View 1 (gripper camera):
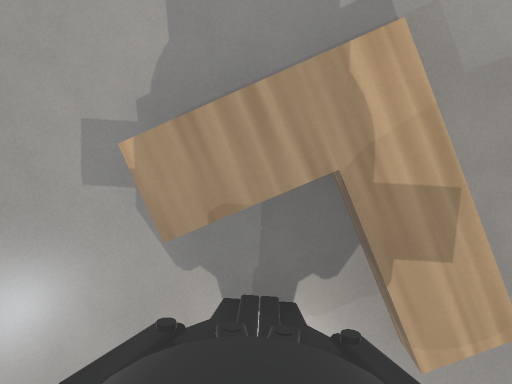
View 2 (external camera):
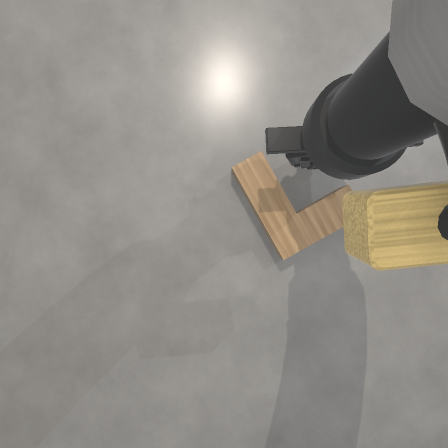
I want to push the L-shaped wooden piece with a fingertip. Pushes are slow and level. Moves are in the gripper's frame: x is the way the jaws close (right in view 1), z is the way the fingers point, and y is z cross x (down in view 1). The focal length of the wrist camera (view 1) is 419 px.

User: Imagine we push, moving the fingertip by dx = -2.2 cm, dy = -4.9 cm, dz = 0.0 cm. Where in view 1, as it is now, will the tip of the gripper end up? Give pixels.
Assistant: (188, 149)

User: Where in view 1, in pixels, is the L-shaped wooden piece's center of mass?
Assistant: (340, 183)

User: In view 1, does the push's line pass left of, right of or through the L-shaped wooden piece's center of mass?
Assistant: Left of it

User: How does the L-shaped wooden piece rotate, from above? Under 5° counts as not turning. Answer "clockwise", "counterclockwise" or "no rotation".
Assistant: clockwise

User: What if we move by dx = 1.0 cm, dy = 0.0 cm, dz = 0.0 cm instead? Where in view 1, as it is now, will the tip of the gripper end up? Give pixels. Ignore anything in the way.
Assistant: (292, 325)

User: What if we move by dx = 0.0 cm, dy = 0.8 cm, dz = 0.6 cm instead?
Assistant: (257, 339)
